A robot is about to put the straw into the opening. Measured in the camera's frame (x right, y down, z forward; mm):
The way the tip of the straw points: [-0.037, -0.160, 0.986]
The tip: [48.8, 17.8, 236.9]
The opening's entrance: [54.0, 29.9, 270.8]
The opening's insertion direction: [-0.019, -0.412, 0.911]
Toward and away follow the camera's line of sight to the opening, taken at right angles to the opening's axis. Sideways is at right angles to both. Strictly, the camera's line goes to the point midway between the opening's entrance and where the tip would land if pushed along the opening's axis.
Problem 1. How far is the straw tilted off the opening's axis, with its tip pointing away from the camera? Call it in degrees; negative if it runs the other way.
13
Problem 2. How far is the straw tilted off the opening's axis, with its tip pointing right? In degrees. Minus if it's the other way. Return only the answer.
-7
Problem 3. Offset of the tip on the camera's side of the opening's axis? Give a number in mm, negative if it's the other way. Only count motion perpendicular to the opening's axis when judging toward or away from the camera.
25.2
